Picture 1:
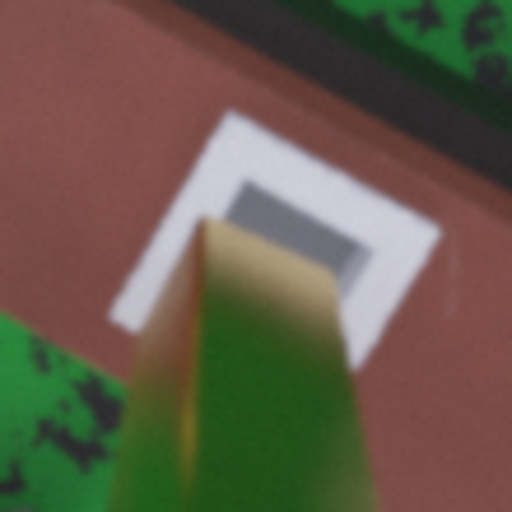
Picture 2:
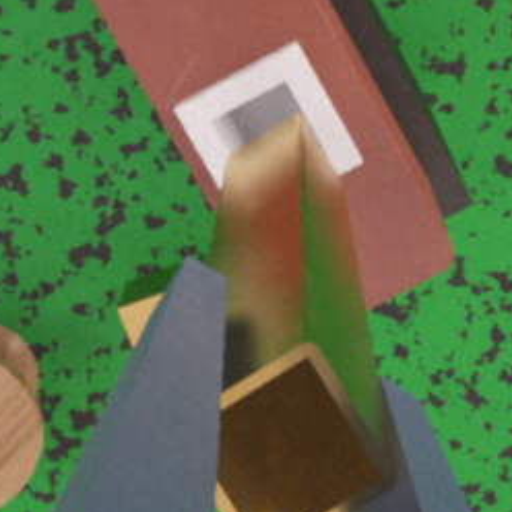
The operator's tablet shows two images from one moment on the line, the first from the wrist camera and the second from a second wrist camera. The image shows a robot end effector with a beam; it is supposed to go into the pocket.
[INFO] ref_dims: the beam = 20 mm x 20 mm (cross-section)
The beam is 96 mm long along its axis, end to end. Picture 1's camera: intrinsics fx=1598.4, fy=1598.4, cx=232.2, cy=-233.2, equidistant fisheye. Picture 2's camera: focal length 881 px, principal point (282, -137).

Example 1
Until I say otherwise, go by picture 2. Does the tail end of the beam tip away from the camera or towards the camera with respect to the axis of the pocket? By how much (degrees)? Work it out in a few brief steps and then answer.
If it were straight, the beam would be seen about 25° from end-on
It's seen about 19° from end-on
Its tail end leans 25 - 19 = 6° towards the camera, so its tip points away from the camera
So: towards, 6°
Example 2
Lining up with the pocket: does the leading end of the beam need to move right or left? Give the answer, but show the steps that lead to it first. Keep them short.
Tip at (285, 172), pocket at (268, 137)
Gap along the axis ≈ 15.5 mm
Pushed straight in, it lands at (284, 143)
Its miss has a component of 16.2 px right
Scale that way ≈ 4.1 px/mm
Offset = 16.2 / 4.1 = 4.0 mm
So: left
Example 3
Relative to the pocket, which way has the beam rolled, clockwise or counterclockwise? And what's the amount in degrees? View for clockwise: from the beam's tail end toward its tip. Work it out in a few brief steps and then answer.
Across its tip, its midline runs from (247, 195) to (322, 148)
Matched to the pocket, that would run from (246, 193) to (323, 151)
So it's rolled about 3° counterclockwise
So: counterclockwise, 3°
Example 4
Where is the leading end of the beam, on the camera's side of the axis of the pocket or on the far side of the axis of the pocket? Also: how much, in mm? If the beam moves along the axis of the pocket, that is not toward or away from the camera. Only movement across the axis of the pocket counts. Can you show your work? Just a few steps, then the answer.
Picture 2: tip at (285, 172), pocket at (268, 137)
Picture 1: tip at (236, 308), pocket at (273, 277)
Let g be the gap along the axis, d the offset away from picture 2's camera, and s the offset to the right in picture 2
s ≈ 3.9 mm
In picture 2 it looks 7.4 mm out along the axis: 0.39 g + 0.92 d - 0.02 s = 7.4
In picture 1 it looks 4.9 mm out along the axis: 0.23 g - 0.75 d + 0.62 s = 4.9
Solving: g = 15.7 mm, d = 1.5 mm
So: far side, 1.5 mm
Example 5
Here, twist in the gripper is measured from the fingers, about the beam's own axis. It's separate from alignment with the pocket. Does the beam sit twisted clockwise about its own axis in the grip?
yes
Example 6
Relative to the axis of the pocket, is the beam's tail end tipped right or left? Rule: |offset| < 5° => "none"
none
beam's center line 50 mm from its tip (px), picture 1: (236, 468)
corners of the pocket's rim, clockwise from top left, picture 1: (245, 177), (376, 250), (300, 374), (171, 302)
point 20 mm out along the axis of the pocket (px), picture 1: (267, 312)
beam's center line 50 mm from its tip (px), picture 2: (284, 274)
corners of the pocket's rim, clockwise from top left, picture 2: (209, 120), (285, 80), (326, 153), (251, 193)
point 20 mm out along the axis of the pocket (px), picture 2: (267, 174)
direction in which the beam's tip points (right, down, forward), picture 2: [0.00, 0.00, 1.00]
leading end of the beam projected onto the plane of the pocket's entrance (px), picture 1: (243, 281)
